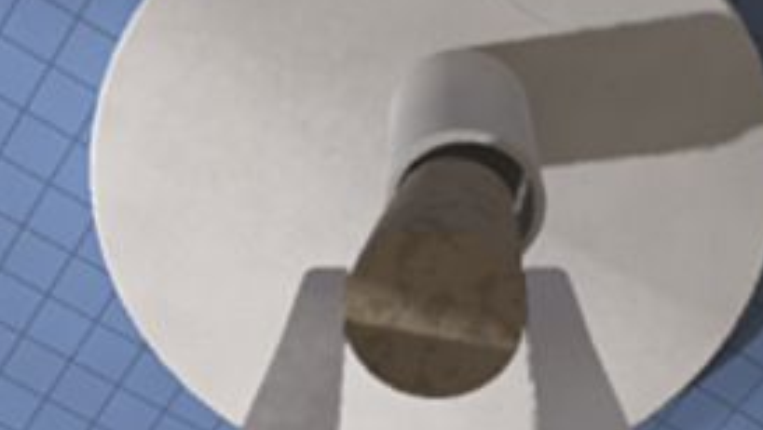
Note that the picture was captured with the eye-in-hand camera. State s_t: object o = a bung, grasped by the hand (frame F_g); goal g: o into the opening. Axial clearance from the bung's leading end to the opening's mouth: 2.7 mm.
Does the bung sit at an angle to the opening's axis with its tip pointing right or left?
Right

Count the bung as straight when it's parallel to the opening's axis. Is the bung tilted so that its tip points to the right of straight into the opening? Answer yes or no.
yes
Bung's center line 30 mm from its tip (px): [437, 292]
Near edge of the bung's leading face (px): [451, 158]
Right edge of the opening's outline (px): [535, 203]
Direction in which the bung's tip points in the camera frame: [0.08, -0.22, 0.97]

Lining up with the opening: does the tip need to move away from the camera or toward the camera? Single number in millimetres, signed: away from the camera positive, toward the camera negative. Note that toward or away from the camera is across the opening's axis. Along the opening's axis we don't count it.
-1

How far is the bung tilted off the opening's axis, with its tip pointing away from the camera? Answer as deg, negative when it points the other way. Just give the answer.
8

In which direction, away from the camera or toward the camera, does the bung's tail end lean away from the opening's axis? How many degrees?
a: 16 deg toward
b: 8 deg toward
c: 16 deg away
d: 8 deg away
b
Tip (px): [453, 218]
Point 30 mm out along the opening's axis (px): [469, 304]

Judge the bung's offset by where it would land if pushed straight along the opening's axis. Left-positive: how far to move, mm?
-2 mm

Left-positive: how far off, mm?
2 mm
